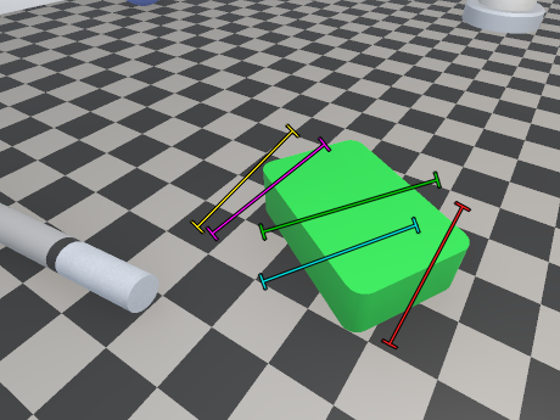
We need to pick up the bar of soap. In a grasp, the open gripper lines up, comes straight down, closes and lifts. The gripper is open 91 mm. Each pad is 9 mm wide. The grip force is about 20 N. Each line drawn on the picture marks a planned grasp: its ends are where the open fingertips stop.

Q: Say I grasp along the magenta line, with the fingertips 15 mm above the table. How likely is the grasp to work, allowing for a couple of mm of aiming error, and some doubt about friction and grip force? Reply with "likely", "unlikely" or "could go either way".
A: unlikely
